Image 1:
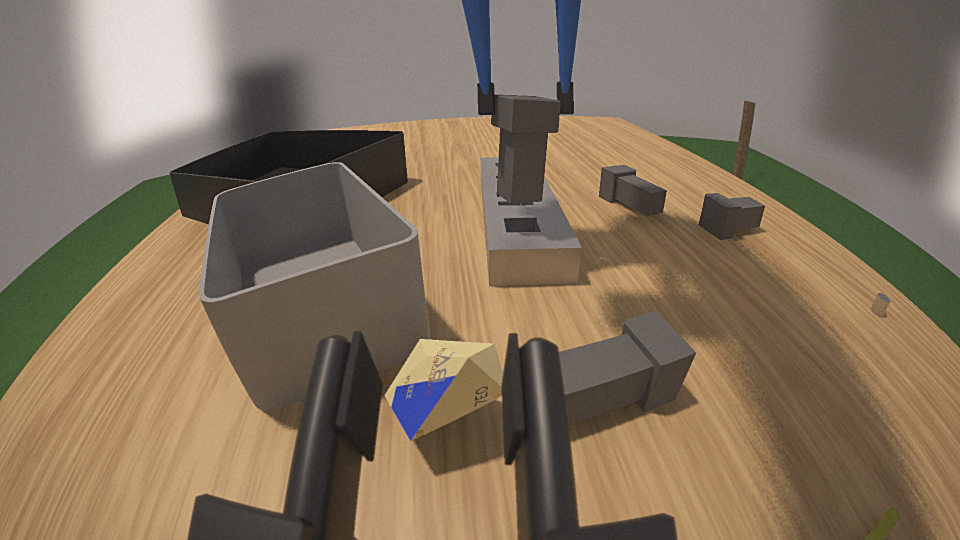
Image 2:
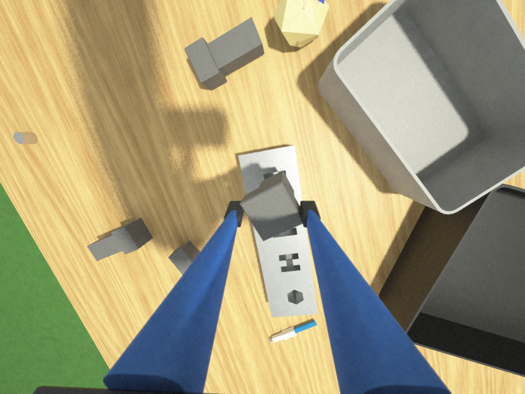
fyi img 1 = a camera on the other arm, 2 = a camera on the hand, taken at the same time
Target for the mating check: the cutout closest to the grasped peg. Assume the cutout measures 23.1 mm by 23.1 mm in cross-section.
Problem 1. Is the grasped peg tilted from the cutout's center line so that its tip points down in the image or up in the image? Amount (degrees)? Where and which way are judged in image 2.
up, 3.9°
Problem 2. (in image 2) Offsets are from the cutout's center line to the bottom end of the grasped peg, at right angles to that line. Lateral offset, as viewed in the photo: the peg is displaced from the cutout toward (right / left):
Right
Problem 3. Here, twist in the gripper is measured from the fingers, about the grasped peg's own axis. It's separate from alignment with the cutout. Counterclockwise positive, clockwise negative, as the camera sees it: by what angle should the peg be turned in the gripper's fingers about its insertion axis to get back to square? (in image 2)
-28.8°
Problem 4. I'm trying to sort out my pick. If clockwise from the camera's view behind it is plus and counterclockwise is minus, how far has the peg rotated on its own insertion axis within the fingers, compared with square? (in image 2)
-28.8°
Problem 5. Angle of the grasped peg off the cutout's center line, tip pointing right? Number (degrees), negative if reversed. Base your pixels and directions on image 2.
2.6
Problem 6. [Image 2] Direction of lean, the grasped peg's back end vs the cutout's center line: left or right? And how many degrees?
left, 2.6°
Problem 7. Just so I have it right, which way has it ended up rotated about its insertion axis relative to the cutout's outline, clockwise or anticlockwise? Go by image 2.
Anticlockwise
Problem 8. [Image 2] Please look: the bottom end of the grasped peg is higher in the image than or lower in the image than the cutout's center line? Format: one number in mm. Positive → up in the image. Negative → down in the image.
1.5
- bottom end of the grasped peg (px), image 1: (518, 197)
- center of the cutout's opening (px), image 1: (521, 224)
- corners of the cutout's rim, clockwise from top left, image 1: (503, 217), (535, 217), (540, 231), (506, 232)
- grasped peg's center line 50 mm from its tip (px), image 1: (524, 122)
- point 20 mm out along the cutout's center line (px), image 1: (522, 197)
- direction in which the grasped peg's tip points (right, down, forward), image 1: [-0.03, 0.89, 0.46]
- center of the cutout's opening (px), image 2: (276, 183)
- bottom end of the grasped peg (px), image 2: (278, 185)
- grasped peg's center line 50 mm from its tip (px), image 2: (273, 204)
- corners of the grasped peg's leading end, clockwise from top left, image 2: (262, 181), (282, 170), (294, 190), (273, 200)
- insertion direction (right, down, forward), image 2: [0.09, -0.26, 0.96]
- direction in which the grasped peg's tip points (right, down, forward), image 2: [0.13, -0.32, 0.94]
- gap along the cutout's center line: 20.6 mm
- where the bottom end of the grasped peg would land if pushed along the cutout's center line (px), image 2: (278, 181)
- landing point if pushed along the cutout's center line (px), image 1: (518, 225)
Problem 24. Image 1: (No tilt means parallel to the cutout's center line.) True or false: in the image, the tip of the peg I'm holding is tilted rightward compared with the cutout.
False
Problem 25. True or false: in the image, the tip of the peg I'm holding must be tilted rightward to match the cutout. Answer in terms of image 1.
True
